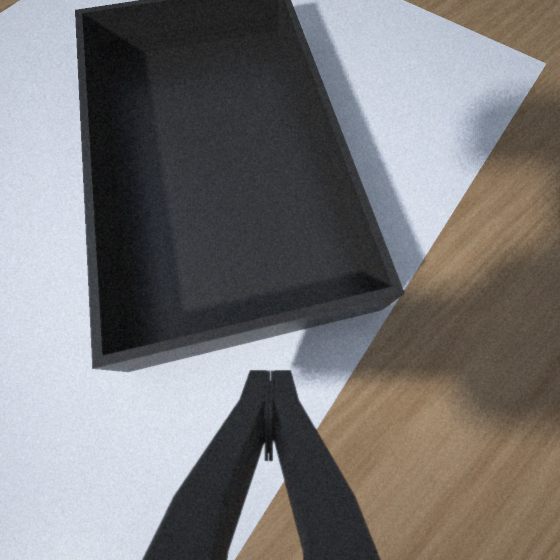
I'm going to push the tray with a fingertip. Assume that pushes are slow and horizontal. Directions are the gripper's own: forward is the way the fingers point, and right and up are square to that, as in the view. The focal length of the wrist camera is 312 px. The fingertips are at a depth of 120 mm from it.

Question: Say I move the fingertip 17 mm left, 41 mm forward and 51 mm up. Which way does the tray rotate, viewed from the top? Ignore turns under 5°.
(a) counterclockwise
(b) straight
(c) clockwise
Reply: b

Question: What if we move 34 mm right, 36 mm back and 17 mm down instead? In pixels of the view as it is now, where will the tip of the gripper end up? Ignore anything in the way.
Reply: [383, 518]

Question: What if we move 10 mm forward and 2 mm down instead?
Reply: [271, 377]

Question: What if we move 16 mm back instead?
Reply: [269, 422]

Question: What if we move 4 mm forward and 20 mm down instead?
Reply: [271, 423]
